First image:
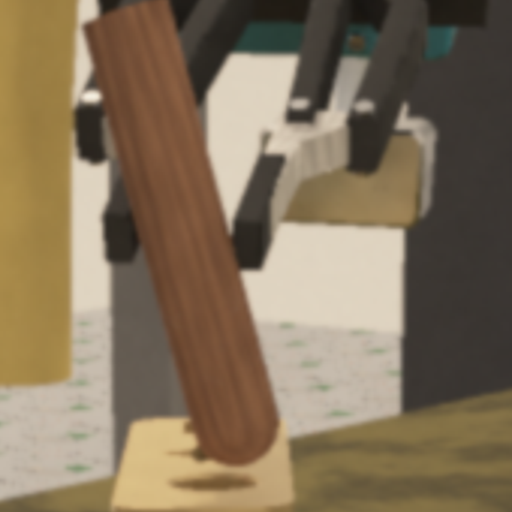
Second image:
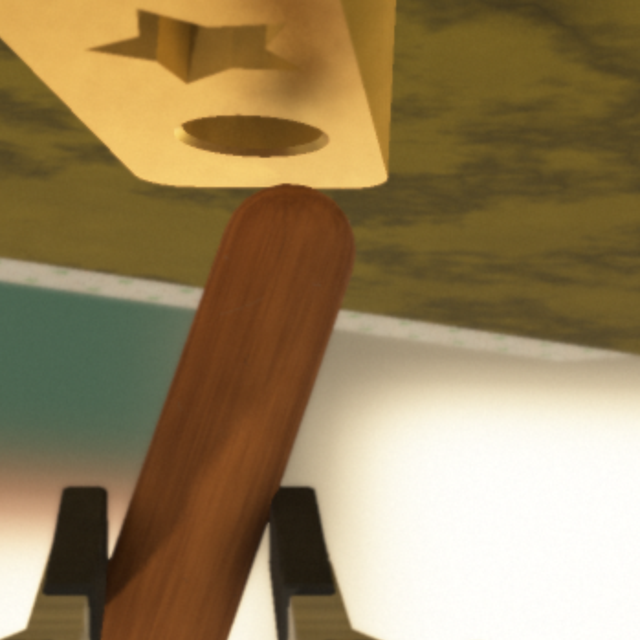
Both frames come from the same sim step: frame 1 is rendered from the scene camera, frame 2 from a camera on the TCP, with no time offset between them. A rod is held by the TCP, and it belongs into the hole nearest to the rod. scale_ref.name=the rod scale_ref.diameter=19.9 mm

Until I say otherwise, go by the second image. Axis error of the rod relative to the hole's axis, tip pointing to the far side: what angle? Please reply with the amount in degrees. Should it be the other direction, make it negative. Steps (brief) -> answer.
If it were straight, the rod would be seen about 77° from end-on
It's seen about 76° from end-on
Its rear end leans 77 - 76 = 1° to the near side, so its tip points to the far side
Answer: 1

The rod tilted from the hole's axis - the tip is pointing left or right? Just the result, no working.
Right

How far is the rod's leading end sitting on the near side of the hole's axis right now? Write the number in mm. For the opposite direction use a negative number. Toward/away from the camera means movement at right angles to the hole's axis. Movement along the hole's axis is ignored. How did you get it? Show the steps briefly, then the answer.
The second image: tip at [309, 190], hole at [251, 137]
The first image: tip at [247, 464], hole at [214, 481]
Let g be the gap along the axis, d the offset away from the second image's camera, and s the offset to the right in the second image
s ≈ 8.8 mm
In the second image it looks 7.3 mm out along the axis: 0.96 g + 0.26 d - 0.01 s = 7.3
In the first image it looks 3.8 mm out along the axis: 0.98 g - 0.19 d - 0.03 s = 3.8
Solving: g = 5.6 mm, d = 7.6 mm
Answer: -7.6

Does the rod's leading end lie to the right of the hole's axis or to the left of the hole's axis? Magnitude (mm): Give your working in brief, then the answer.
Tip at [309, 190], hole at [251, 137]
Gap along the axis ≈ 5.5 mm
Pushed straight in, it lands at [311, 153]
Its miss has a component of 60.4 px right
Scale that way ≈ 6.87 px/mm
Offset = 60.4 / 6.87 = 8.8 mm
Answer: Right, 8.8 mm

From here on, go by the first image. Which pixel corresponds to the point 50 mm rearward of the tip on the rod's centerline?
[189, 252]

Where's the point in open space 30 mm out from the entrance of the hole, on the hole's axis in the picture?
[214, 353]

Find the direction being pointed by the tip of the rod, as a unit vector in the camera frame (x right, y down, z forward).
[0.29, 0.94, 0.19]

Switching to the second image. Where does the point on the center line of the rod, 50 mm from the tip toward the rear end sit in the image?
[198, 511]

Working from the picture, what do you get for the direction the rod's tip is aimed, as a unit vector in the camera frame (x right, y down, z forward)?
[0.33, -0.94, 0.11]

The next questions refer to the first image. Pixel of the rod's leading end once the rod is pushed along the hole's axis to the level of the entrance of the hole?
[247, 488]

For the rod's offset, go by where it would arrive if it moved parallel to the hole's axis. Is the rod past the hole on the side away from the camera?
No

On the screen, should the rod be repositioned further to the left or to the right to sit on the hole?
It should be repositioned further to the left.

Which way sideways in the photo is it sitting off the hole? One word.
right
